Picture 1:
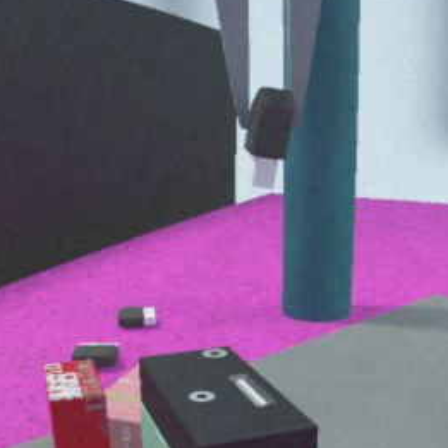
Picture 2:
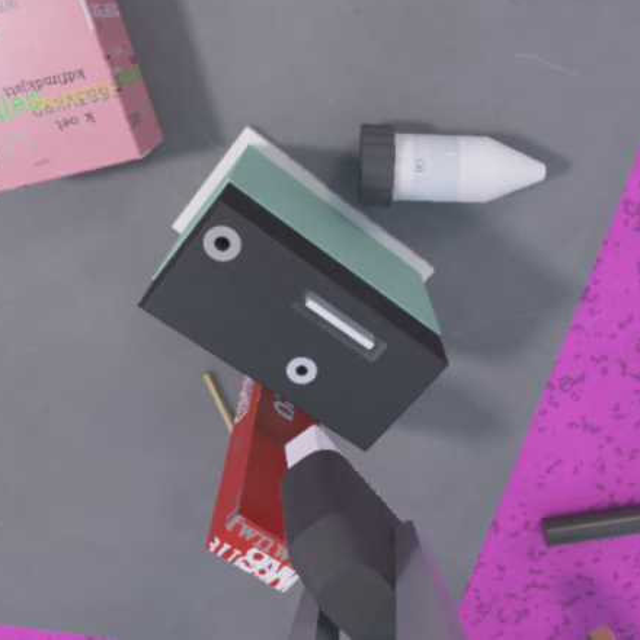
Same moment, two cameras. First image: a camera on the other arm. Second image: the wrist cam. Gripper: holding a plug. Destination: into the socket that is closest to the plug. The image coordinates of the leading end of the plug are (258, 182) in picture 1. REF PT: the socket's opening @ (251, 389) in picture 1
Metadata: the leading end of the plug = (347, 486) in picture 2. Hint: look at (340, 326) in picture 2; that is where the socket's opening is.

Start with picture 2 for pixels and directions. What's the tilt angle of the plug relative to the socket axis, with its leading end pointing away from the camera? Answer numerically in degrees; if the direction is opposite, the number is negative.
3
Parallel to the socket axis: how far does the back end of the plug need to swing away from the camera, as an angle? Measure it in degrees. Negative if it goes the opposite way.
3
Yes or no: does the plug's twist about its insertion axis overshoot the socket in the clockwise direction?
Yes
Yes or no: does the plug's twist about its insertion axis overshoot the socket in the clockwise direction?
Yes
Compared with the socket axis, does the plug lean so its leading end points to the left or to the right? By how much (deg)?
8 deg left
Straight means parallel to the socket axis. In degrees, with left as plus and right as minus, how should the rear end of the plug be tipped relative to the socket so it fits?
+8°
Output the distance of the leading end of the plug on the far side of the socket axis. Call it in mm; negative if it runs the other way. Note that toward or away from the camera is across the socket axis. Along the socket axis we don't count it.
-4
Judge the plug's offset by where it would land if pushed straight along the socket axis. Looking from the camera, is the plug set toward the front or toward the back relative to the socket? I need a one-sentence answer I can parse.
It is set toward the front.
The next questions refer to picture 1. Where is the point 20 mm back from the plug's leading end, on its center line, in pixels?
(268, 123)
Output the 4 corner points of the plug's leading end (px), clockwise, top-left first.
(245, 176), (264, 179), (273, 189), (251, 186)
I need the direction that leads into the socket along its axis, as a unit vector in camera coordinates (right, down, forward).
[-0.02, 0.95, 0.30]
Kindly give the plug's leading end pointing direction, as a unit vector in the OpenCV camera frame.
[-0.18, 0.94, 0.31]
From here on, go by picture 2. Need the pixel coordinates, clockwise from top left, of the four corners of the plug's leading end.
(283, 445), (315, 422), (405, 524), (376, 545)
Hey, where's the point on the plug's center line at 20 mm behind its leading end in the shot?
(369, 566)
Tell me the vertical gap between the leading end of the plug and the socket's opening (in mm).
73
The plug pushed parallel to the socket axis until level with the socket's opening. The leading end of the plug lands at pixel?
(340, 313)
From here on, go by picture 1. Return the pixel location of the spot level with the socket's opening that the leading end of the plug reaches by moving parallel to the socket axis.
(257, 385)
